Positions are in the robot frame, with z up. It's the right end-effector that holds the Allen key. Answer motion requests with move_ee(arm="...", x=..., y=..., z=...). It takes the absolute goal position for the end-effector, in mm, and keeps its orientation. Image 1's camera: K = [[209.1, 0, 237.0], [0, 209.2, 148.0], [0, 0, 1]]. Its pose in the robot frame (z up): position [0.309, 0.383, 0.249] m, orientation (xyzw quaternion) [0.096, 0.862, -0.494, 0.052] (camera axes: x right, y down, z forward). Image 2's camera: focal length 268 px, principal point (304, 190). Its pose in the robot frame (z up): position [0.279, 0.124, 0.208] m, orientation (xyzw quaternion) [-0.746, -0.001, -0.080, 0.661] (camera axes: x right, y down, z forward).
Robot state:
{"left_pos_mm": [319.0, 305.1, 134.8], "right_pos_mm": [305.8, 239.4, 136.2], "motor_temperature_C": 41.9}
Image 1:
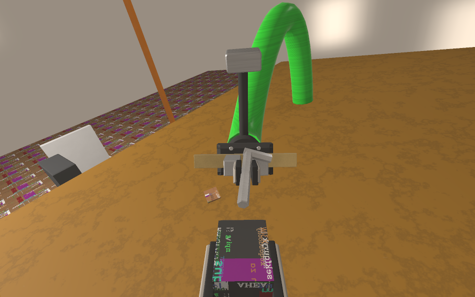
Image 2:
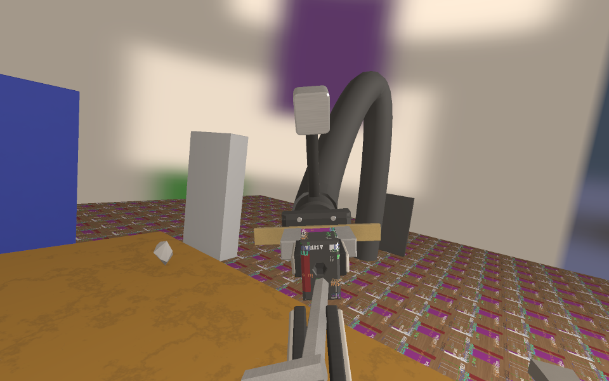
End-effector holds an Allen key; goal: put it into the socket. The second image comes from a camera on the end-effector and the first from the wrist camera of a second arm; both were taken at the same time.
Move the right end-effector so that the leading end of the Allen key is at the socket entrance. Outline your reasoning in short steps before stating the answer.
Now at [305.8, 239.4, 136.2]
Move by [3.7, 26.4, -1.8]
x: 305.8 + 3.7 = 309.5
y: 239.4 + 26.4 = 265.8
z: 136.2 - 1.8 = 134.4
Final answer: move_ee(arm="right", x=309.5, y=265.8, z=134.4)
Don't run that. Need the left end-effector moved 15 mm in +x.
move_ee(arm="left", x=334.0, y=305.1, z=134.8)
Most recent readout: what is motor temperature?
41.9 C
